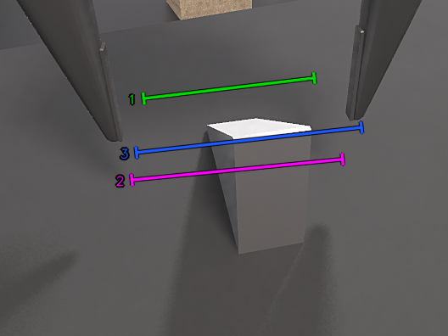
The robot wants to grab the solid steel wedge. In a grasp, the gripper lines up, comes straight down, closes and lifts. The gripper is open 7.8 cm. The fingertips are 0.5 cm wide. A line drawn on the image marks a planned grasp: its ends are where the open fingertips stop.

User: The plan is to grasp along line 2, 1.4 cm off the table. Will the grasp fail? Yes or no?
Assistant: No
